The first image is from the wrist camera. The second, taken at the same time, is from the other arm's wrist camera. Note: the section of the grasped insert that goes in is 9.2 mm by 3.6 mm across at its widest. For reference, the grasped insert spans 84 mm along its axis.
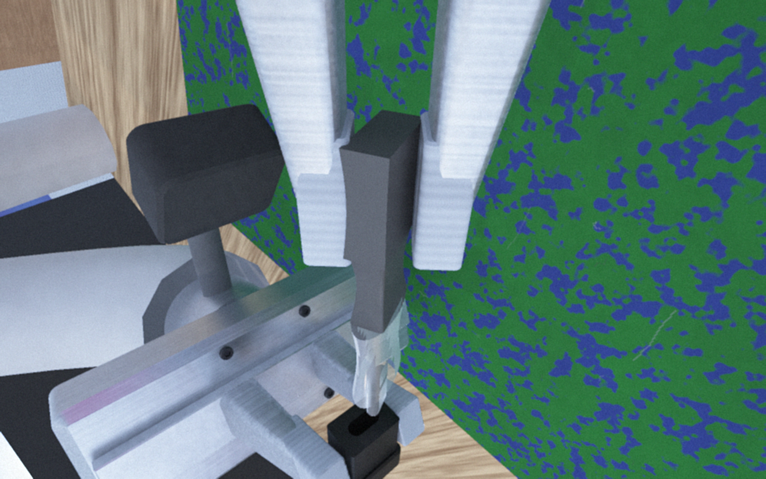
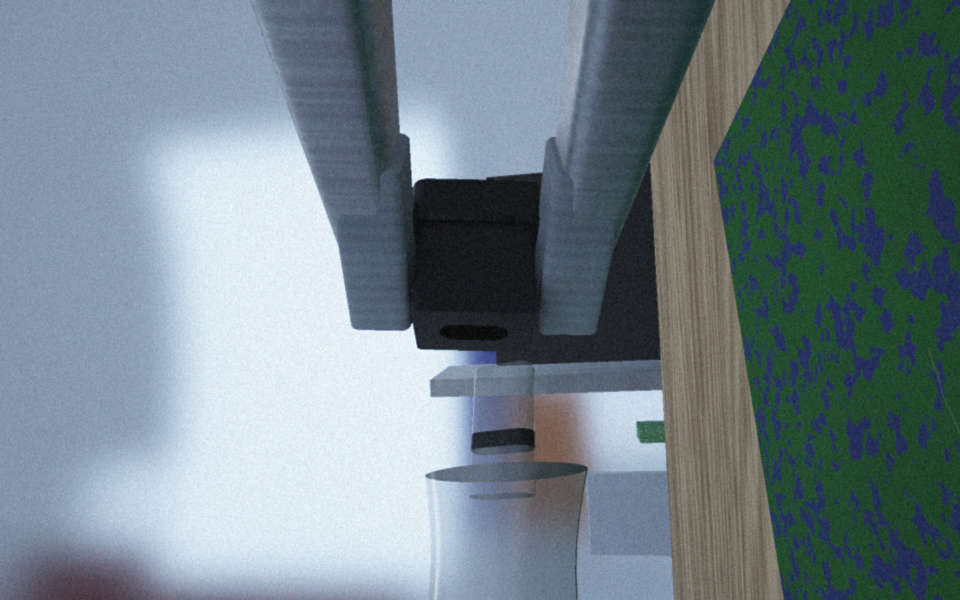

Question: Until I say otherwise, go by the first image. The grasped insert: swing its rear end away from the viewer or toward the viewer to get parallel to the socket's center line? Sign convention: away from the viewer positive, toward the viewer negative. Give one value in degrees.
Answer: +1
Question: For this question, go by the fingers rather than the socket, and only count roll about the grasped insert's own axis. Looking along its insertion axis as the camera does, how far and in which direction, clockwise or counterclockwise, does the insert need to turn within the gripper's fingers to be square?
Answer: It needs to turn 20° counterclockwise in the fingers.
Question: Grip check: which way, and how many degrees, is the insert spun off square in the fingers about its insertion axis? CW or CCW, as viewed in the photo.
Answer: CW 20°
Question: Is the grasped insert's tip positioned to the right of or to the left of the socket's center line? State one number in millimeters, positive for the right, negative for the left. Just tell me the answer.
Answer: +4
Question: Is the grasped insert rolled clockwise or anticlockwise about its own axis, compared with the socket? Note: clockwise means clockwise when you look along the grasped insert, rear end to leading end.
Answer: Anticlockwise
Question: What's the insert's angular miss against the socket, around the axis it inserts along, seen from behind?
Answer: 27 degrees counterclockwise
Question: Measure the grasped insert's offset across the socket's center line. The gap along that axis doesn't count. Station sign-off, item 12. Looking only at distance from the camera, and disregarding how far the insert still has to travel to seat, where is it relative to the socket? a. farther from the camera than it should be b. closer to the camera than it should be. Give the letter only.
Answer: a
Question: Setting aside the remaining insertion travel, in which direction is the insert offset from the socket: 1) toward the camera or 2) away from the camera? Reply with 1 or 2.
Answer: 2
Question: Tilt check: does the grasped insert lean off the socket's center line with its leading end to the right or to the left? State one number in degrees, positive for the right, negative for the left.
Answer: +1
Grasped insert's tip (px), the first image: x=376, y=402
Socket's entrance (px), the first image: x=363, y=422
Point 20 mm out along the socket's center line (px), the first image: x=364, y=380
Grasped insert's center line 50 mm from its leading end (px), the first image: x=380, y=276
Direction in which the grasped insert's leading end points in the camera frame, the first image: [-0.03, 0.79, 0.61]
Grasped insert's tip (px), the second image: x=504, y=368
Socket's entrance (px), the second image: x=473, y=332
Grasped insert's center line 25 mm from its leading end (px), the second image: x=500, y=553
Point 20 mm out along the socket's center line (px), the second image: x=471, y=465
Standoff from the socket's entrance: 6 mm
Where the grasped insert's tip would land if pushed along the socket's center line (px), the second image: x=503, y=334
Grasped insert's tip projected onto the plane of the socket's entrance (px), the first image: x=376, y=413
